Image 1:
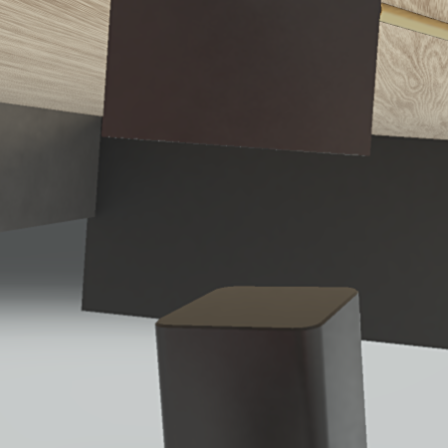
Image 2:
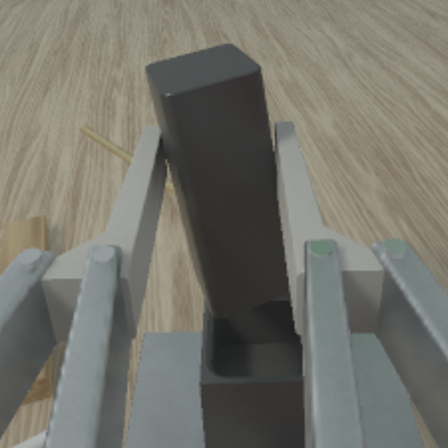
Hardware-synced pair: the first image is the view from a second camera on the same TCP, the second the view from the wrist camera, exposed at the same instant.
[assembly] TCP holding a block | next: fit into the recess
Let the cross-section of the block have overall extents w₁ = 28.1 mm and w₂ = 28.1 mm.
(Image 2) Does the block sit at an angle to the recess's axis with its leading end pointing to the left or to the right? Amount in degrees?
right, 8°

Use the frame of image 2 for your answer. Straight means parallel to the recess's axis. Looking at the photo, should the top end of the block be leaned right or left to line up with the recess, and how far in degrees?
Right, 8°

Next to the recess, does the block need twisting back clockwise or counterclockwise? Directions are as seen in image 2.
clockwise

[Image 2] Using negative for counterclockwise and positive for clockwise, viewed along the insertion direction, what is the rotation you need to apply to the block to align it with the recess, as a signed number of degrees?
+18°

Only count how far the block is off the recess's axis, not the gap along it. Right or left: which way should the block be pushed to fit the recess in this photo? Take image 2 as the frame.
It should be pushed to the right.

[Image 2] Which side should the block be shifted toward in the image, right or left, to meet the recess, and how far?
Right, 4.4 mm

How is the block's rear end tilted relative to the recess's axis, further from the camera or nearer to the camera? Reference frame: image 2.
further

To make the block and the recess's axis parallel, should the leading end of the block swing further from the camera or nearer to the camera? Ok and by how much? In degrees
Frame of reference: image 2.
further, 2°

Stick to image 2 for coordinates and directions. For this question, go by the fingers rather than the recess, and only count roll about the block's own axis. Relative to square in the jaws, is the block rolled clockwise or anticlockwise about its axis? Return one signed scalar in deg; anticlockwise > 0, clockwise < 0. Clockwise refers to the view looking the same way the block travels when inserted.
18
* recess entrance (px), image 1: [246, 147]
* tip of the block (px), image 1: [261, 304]
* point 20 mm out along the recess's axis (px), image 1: [238, 264]
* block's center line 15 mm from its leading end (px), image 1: [267, 391]
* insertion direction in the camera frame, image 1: [0.07, -1.00, -0.02]
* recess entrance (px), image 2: [257, 332]
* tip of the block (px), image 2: [242, 277]
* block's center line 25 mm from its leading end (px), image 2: [230, 216]
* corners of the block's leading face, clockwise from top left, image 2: [192, 266], [266, 239], [298, 290], [214, 323]
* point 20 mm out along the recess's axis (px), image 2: [256, 290]
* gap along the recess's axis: 26.3 mm
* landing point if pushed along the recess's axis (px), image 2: [244, 334]
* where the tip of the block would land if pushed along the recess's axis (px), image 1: [272, 149]

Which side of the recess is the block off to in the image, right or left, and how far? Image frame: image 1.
Right, 4.4 mm

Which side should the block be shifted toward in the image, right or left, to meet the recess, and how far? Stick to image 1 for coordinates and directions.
Left, 4.4 mm
